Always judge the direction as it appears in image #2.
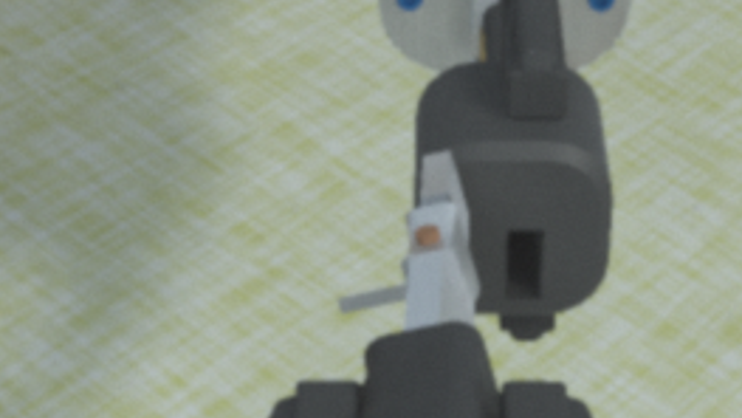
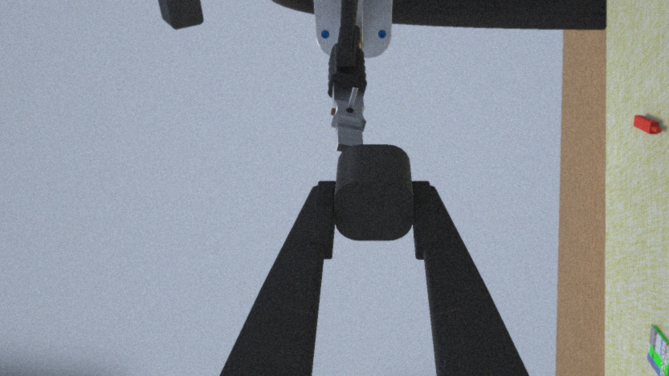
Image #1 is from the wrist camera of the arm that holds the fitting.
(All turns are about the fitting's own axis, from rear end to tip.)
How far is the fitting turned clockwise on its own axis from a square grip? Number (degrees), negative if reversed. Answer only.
15
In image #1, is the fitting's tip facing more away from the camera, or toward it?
away
